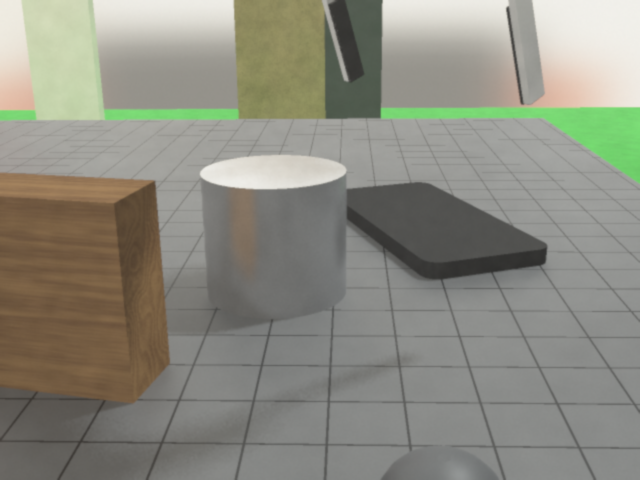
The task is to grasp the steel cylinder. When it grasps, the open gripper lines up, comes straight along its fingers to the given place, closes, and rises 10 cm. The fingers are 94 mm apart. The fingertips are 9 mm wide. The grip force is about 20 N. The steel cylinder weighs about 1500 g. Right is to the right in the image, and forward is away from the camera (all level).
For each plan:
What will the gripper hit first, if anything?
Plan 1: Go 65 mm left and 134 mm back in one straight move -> Nothing
